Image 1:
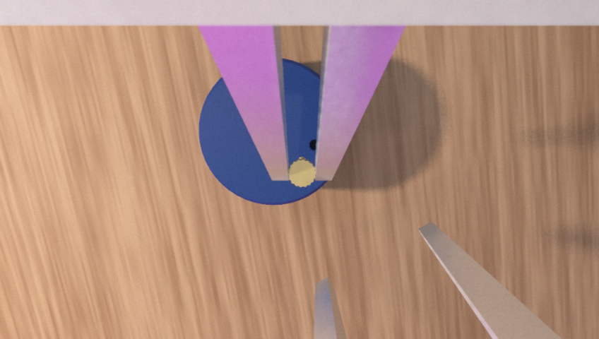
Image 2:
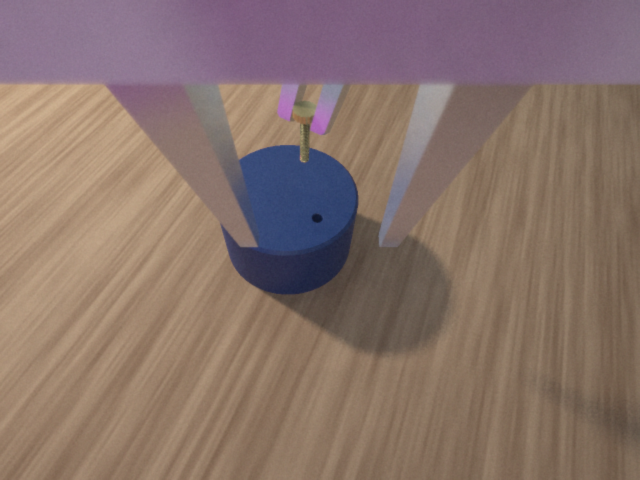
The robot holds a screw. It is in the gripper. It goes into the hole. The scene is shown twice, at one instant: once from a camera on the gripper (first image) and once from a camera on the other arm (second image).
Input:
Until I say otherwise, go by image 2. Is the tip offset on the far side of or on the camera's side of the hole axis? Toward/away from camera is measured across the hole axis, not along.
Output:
Far side
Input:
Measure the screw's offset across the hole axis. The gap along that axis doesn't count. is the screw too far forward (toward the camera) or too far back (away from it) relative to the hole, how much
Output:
too far back, 1.3 mm
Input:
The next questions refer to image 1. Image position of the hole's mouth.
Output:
(315, 144)
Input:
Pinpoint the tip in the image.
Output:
(301, 161)
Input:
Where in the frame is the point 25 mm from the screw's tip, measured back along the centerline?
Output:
(301, 172)
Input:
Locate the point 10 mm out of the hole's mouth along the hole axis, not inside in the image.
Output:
(315, 147)
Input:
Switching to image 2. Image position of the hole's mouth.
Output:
(317, 217)
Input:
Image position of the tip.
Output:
(304, 159)
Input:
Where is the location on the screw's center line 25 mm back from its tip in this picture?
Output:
(305, 111)
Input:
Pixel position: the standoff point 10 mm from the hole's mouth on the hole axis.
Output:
(318, 205)
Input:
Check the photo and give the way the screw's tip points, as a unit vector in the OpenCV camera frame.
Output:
[-0.04, 0.56, 0.83]
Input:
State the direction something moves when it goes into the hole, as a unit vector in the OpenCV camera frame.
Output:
[-0.04, 0.56, 0.83]
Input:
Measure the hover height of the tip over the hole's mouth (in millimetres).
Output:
39.7 mm
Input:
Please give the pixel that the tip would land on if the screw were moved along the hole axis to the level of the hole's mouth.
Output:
(303, 215)
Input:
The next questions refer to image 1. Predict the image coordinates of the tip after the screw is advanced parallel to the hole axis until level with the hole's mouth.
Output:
(301, 149)
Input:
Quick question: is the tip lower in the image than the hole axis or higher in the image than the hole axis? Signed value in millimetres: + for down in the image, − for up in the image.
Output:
2.4
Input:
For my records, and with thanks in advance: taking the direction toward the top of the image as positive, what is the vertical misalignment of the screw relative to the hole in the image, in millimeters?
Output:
-2.4 mm
